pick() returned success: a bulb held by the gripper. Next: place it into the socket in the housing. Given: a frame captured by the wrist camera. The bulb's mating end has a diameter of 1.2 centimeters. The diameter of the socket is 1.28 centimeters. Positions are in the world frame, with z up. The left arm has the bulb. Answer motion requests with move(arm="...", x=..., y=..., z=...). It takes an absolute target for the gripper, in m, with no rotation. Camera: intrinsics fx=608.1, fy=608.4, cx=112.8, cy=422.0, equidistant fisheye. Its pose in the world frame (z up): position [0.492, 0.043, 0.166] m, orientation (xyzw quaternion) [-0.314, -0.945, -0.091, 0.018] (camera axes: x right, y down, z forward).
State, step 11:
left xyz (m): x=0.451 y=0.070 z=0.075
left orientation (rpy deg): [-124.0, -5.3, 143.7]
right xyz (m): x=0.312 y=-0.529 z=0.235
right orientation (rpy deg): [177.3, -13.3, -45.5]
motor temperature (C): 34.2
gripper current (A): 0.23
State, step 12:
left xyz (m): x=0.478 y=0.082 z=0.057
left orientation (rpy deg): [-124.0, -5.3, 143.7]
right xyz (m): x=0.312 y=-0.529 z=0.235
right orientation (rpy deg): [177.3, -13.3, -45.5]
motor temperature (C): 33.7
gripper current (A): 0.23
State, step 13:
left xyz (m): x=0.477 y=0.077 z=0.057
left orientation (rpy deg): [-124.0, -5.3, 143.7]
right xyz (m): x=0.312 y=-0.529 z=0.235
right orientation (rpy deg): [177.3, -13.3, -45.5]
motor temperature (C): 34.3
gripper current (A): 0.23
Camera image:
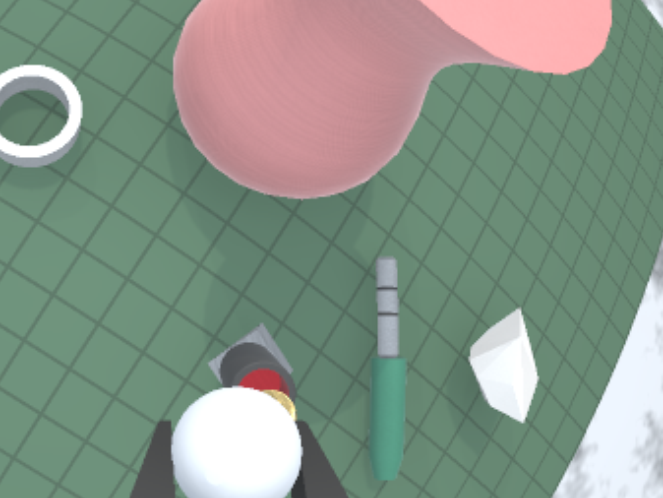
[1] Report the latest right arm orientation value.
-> [177.3, -13.3, -45.5]

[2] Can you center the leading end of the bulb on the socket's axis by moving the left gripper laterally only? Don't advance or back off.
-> move(arm="left", x=0.476, y=0.076, z=0.057)

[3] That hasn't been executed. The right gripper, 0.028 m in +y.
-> move(arm="right", x=0.312, y=-0.501, z=0.235)
